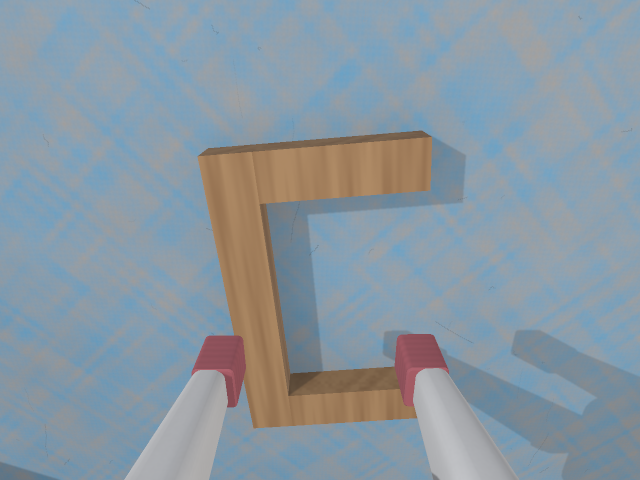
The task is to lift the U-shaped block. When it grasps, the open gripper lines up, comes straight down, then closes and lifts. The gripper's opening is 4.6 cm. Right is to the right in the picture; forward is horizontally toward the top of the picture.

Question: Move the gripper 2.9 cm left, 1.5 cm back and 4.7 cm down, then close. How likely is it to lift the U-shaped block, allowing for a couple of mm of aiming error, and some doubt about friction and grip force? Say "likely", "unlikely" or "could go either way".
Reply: likely
